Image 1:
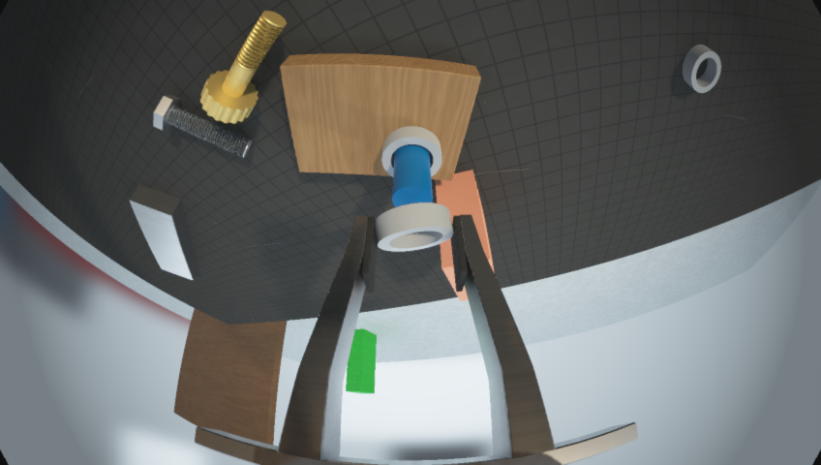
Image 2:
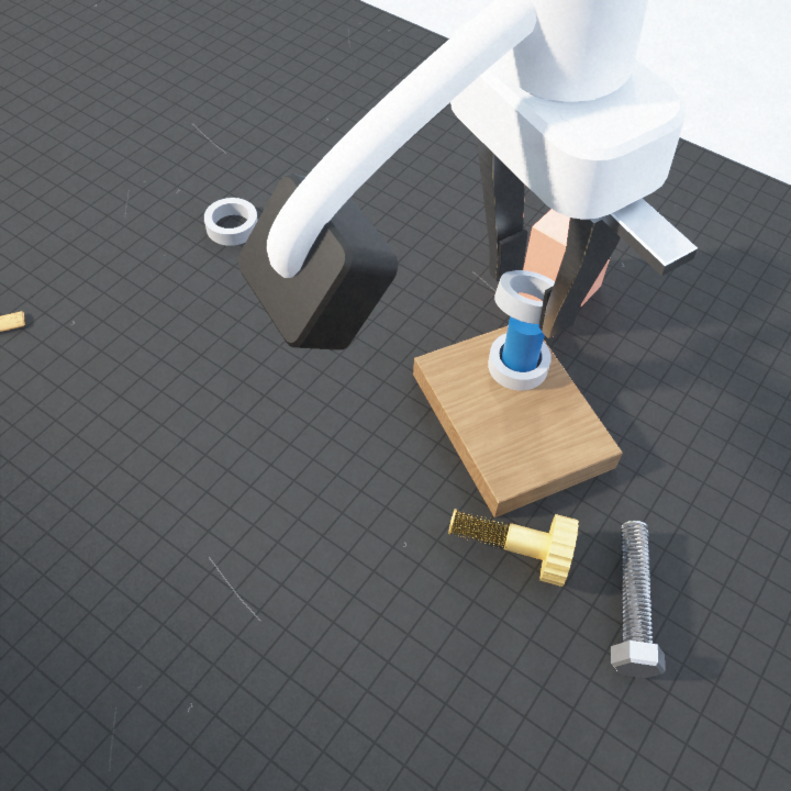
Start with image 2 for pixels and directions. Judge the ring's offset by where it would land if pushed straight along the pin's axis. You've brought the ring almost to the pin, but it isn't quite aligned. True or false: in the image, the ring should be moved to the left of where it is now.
False
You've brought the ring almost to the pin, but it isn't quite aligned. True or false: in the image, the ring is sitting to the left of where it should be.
True
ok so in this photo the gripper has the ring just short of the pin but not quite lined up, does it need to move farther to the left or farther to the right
farther to the right
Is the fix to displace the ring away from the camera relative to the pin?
Yes
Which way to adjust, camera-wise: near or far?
Far.
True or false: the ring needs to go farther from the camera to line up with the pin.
True
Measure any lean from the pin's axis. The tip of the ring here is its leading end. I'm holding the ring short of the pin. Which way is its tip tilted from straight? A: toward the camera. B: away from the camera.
A
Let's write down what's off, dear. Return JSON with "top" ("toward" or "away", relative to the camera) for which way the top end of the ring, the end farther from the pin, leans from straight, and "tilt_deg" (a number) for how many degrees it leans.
{"top": "away", "tilt_deg": 19}
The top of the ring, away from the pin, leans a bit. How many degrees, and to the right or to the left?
6° to the right
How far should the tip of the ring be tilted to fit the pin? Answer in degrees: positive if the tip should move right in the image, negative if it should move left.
+6°
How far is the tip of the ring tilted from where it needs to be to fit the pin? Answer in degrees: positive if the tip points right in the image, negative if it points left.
-6°
